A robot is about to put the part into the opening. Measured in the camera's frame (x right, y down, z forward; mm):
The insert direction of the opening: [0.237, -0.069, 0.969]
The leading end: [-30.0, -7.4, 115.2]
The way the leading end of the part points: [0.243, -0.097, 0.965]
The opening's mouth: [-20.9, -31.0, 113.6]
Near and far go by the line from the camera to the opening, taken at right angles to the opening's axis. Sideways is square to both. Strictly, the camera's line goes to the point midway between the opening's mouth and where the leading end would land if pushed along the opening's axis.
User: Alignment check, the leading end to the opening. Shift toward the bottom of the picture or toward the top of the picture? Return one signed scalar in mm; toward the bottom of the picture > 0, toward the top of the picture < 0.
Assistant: -25
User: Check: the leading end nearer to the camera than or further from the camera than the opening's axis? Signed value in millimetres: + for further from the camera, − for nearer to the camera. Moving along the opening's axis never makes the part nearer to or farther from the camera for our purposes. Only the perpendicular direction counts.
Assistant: 4
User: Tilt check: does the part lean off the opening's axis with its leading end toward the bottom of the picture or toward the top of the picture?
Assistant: Up
